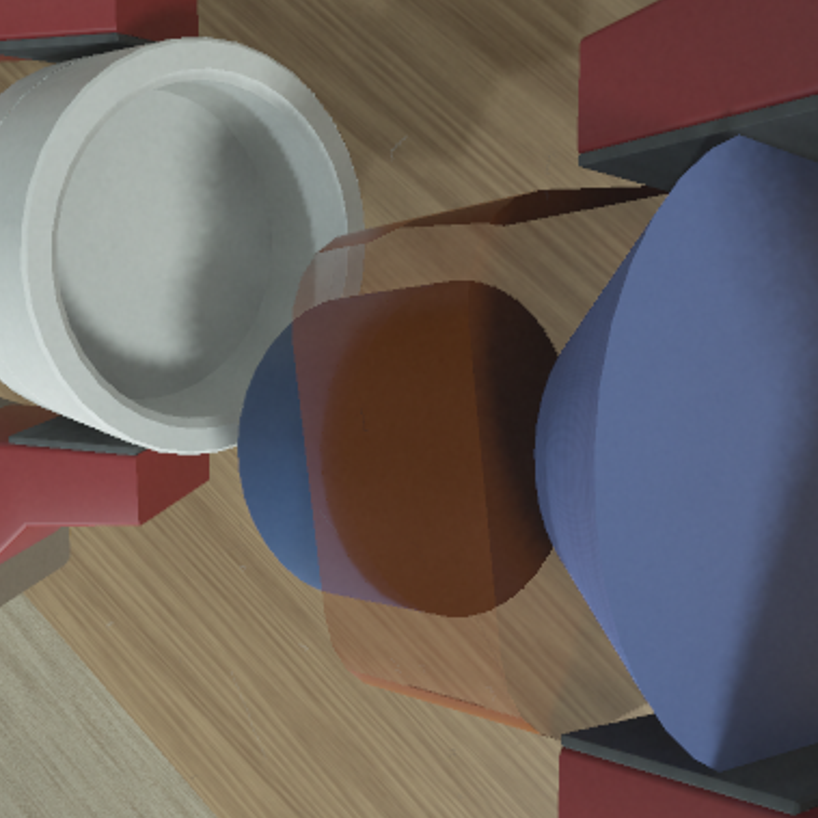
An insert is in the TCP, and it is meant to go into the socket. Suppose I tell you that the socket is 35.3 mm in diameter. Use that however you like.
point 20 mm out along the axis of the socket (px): x=334, y=268
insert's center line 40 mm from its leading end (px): x=712, y=454
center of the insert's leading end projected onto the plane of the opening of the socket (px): x=275, y=423
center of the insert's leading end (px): x=351, y=446
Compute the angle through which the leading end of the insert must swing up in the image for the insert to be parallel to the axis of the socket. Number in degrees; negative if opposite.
11
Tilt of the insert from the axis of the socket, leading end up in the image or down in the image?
down
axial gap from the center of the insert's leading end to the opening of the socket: 13.4 mm
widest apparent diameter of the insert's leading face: 280 px
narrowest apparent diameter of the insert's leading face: 210 px
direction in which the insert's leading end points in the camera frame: [-0.58, -0.03, 0.81]
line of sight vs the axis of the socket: 33°
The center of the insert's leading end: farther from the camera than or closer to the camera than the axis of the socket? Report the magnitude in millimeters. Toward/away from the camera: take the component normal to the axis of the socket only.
farther, 13.0 mm
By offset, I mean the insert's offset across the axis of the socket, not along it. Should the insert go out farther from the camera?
No
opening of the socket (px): x=213, y=255
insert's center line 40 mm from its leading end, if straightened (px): x=701, y=554
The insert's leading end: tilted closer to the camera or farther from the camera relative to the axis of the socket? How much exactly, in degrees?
farther, 1°
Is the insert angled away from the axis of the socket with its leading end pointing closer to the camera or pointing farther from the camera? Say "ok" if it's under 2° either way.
ok
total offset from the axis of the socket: 21.0 mm
